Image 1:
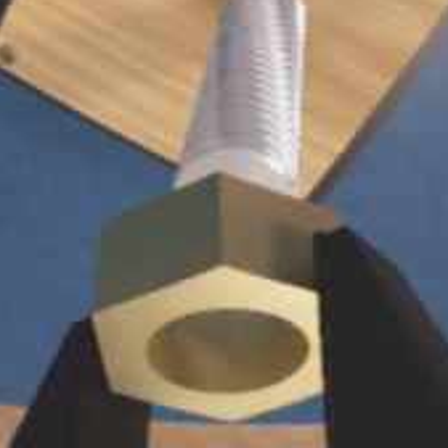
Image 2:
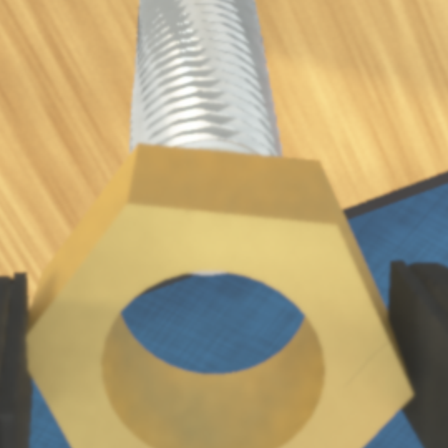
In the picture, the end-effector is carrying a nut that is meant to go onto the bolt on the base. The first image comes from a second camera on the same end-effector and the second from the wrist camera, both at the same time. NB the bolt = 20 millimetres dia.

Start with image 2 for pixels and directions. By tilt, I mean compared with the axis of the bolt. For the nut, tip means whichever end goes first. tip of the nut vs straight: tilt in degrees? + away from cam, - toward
+10°
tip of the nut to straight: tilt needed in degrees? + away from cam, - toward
-10°
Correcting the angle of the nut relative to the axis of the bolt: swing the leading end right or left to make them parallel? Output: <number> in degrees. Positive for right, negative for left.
-1
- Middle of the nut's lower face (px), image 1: (223, 260)
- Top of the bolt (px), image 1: (233, 197)
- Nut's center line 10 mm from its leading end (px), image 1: (226, 313)
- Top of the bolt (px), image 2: (207, 212)
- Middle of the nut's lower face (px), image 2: (211, 290)
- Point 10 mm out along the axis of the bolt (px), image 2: (210, 260)
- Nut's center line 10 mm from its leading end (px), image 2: (211, 335)
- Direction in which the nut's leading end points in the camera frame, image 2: [0.12, -0.35, 0.93]
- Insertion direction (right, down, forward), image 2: [0.08, -0.50, 0.86]
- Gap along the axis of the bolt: 15.5 mm
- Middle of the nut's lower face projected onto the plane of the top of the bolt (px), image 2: (207, 212)
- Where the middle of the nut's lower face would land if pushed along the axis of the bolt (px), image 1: (233, 197)
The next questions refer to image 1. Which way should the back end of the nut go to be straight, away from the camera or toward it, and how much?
Toward the camera, 6 degrees.
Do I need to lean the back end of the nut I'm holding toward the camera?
Yes.
